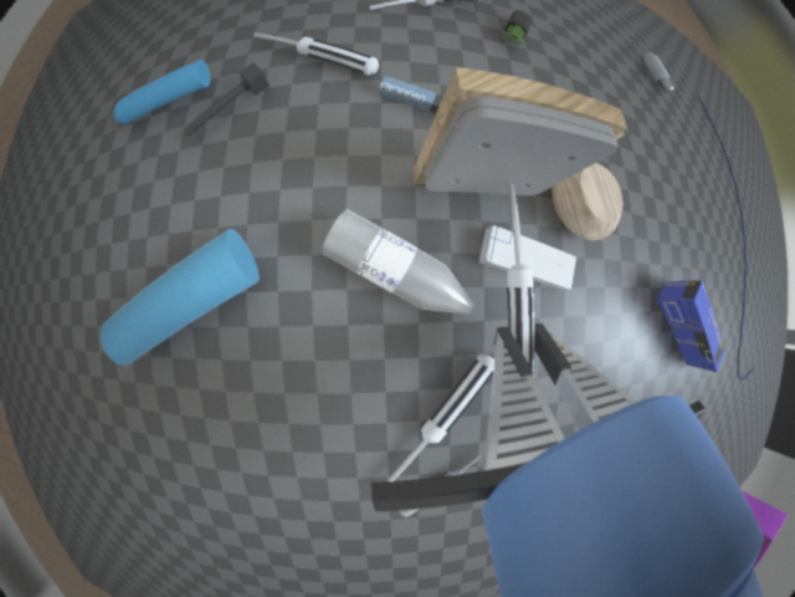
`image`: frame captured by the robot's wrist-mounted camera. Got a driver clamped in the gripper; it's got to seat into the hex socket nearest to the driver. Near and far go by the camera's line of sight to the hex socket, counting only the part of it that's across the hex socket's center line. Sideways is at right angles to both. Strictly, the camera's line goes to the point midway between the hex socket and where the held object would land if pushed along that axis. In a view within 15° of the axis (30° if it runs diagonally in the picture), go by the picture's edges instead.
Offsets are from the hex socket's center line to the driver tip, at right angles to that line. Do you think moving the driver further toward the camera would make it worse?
Yes
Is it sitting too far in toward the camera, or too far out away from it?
Too far in toward the camera
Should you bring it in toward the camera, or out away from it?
Out away from it
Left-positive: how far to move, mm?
-8 mm
